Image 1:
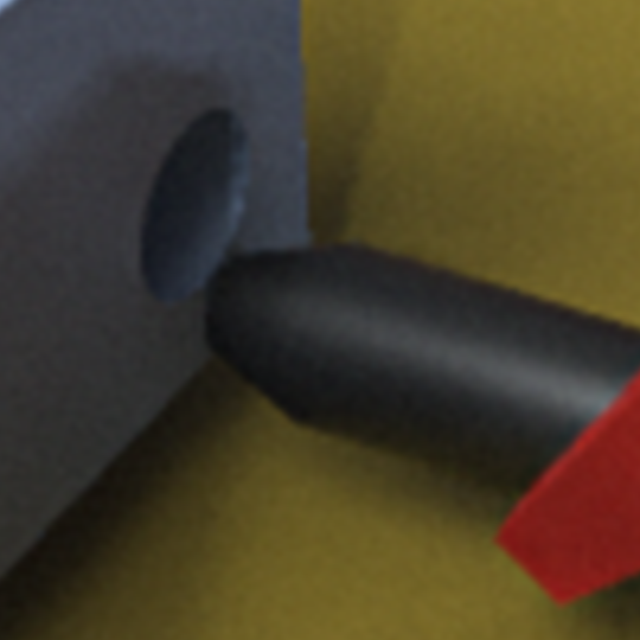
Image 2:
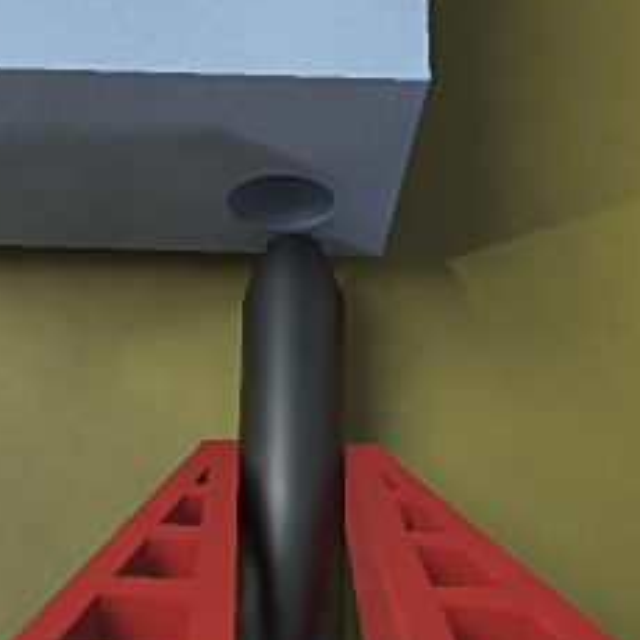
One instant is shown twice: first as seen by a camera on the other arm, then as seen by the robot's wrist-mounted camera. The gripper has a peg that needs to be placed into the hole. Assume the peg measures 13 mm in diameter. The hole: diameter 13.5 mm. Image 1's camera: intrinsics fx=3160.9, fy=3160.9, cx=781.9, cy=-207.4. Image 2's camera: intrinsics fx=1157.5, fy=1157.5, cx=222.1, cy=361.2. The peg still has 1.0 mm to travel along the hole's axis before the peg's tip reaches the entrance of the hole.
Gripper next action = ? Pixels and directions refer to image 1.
Move the peg 0.006 m up in the image and 0.008 m closer to the camera. Then push it straight in.
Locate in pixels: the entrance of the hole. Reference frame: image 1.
(196, 204)
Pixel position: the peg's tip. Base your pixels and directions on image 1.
(232, 302)
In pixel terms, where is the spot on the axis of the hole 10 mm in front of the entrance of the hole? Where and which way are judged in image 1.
(325, 244)
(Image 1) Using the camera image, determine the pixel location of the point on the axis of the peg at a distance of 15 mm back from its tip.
(423, 362)
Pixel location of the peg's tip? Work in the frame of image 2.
(294, 246)
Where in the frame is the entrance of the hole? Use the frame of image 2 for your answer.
(281, 203)
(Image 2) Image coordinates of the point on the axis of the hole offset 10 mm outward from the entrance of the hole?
(280, 276)
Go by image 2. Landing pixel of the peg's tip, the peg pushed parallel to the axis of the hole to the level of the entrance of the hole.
(294, 239)
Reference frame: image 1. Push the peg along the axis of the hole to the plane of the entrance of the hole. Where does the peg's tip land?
(219, 298)
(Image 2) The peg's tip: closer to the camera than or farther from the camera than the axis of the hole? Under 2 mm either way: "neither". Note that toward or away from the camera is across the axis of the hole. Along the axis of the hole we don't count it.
farther
